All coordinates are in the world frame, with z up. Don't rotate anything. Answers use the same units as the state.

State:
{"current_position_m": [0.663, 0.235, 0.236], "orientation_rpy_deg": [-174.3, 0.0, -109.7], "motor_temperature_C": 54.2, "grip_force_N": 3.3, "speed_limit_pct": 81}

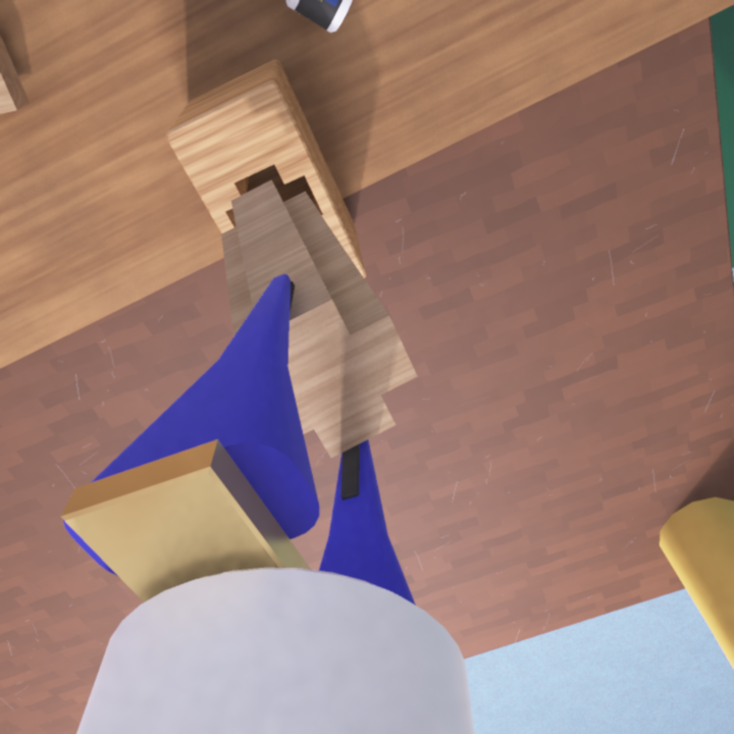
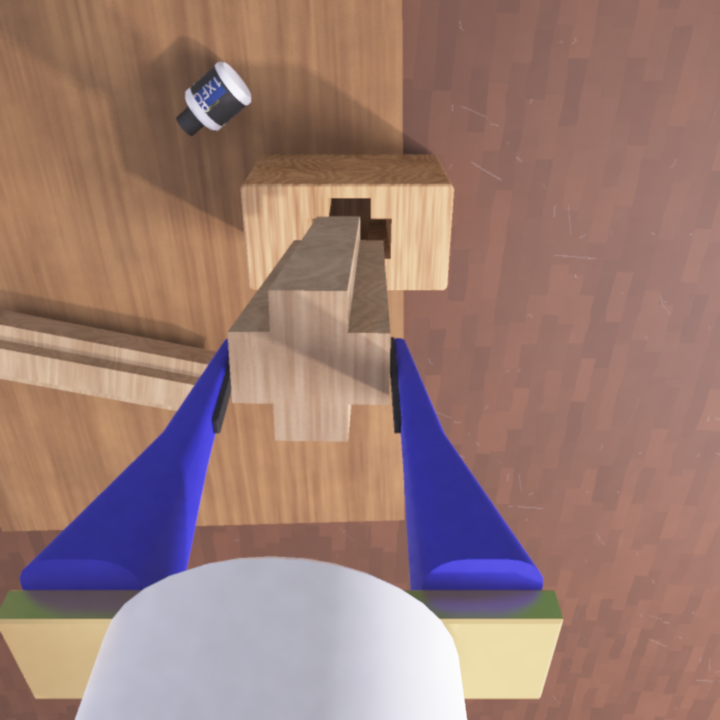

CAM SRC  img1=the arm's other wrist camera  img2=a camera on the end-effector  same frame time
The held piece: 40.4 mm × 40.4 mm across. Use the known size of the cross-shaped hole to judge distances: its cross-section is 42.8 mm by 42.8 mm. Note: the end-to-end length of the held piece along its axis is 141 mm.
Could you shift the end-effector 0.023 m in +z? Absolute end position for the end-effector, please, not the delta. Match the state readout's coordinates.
[0.663, 0.235, 0.259]
